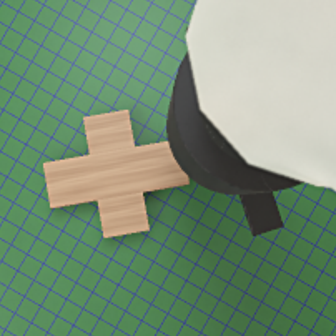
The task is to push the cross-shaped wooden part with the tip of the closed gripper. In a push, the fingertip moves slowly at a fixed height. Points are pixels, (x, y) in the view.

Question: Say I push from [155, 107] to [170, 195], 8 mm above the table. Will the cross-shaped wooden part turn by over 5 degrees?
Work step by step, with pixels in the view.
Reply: In the view, it goes mostly down.
The center of mass is at [116, 174].
The push's line passes right of the center of mass.
Pushing down, right of the center of mass, turns it clockwise.
Answer: Yes.
